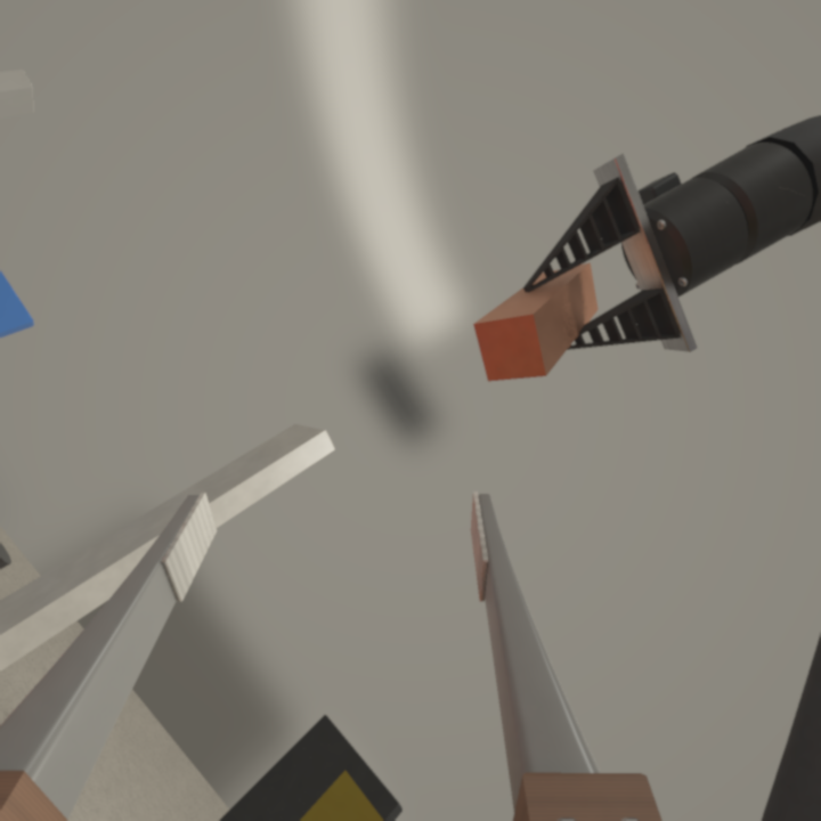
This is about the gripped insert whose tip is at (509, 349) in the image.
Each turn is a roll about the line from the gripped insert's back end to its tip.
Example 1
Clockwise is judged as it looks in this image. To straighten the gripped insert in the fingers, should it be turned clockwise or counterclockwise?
Counterclockwise
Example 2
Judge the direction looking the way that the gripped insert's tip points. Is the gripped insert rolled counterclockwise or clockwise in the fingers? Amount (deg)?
12° counterclockwise
